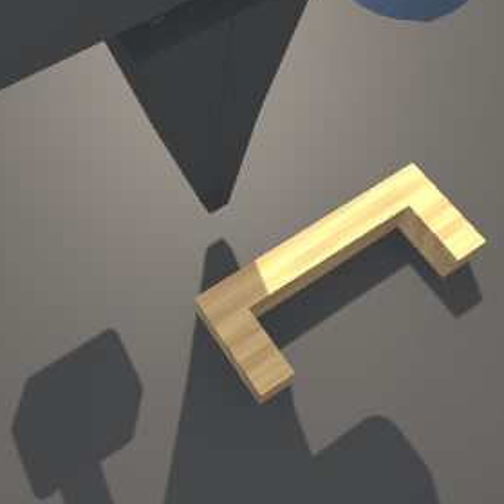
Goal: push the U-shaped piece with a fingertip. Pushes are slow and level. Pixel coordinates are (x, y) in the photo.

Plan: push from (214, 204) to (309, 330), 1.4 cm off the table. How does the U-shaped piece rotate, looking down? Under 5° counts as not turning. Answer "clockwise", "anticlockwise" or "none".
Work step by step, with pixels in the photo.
In the photo, it goes mostly down.
The center of mass is at (329, 265). Projected to the push's height, it's at (330, 260).
The push's line passes left of the center of mass.
Pushing down, left of the center of mass, turns it counterclockwise.
Answer: anticlockwise
